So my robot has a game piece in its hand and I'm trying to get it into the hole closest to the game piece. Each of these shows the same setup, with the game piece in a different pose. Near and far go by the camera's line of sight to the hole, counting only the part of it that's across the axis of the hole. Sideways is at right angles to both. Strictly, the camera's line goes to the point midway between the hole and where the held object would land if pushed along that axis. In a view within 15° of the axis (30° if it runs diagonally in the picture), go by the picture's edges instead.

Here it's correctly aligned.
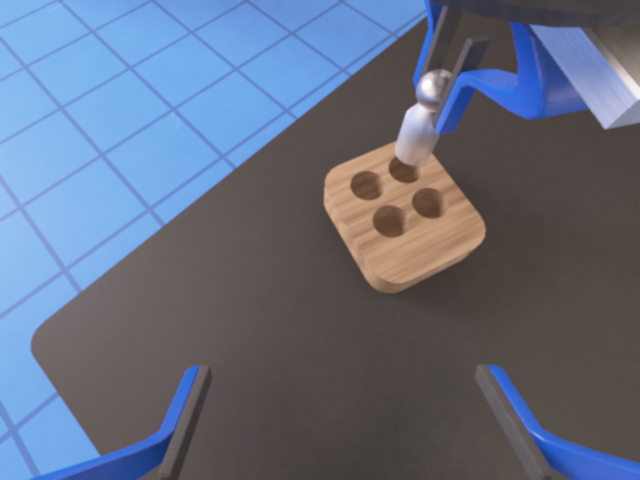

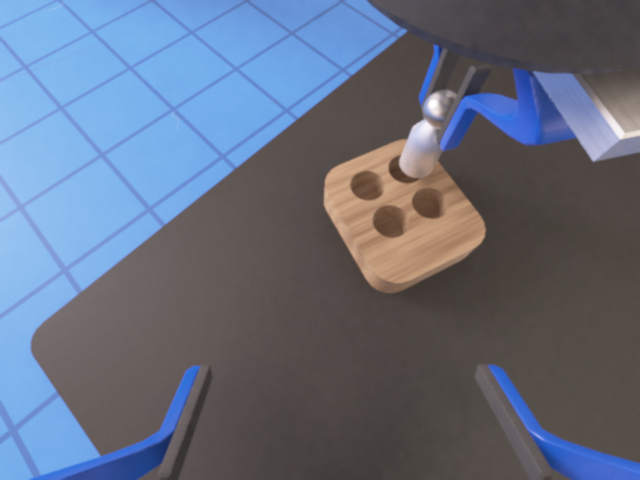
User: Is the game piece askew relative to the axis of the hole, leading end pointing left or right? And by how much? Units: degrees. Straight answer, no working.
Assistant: left, 1 deg
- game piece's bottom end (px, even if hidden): (415, 165)
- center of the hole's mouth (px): (405, 168)
